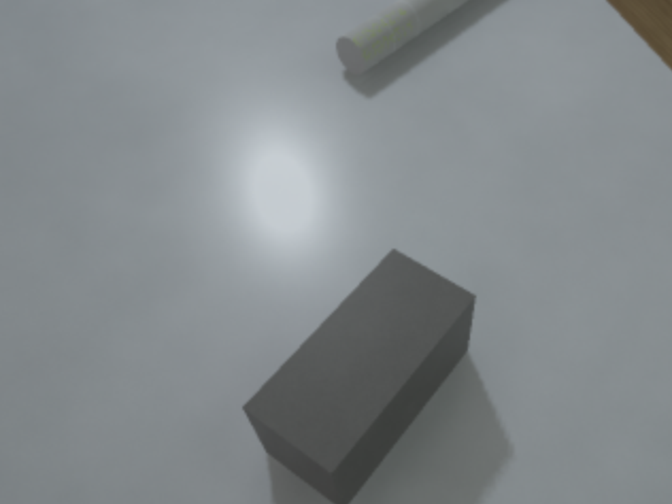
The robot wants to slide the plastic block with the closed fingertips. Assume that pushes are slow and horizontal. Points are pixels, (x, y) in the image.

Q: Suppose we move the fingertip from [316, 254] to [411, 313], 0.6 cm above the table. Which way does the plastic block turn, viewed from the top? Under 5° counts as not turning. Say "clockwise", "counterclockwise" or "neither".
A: clockwise
